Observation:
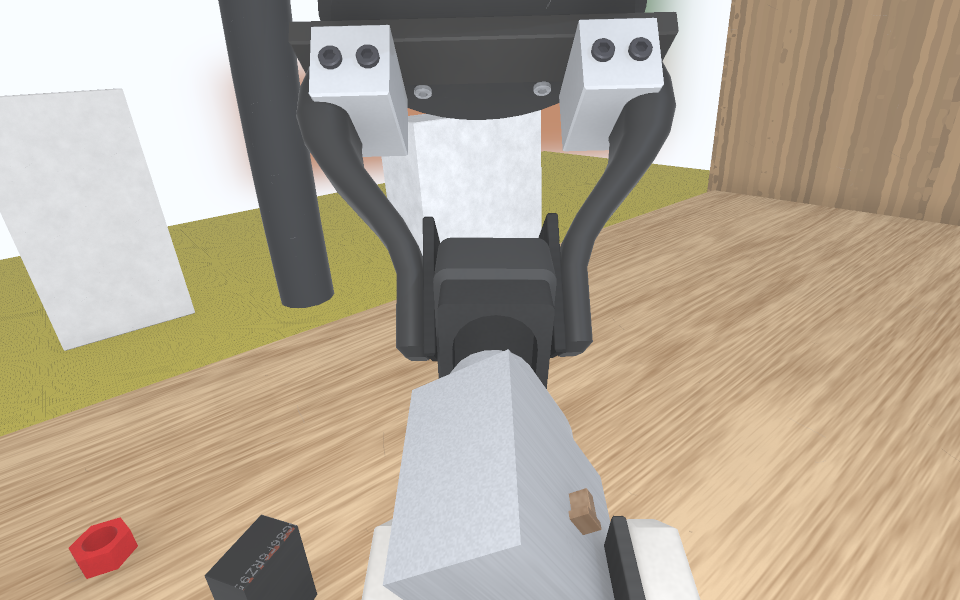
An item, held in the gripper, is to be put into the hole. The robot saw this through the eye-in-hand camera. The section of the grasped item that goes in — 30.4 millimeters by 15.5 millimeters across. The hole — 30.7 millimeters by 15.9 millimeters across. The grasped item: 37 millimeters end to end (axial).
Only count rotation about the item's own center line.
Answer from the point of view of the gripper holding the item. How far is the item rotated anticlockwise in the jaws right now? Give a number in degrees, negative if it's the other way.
30
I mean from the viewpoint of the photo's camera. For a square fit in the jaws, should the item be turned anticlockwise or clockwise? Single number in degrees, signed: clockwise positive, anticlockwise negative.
30
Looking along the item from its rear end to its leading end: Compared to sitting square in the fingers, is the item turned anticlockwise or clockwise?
anticlockwise
